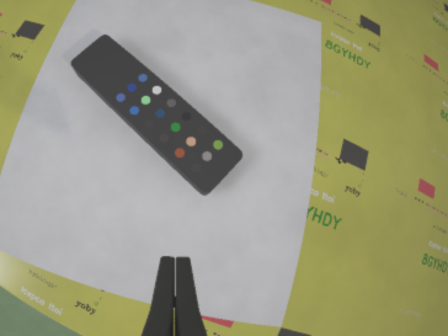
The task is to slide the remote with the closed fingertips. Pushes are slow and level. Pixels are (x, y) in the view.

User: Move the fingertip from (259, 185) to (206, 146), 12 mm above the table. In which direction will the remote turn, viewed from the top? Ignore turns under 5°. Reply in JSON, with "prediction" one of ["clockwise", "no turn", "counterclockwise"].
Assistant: {"prediction": "no turn"}
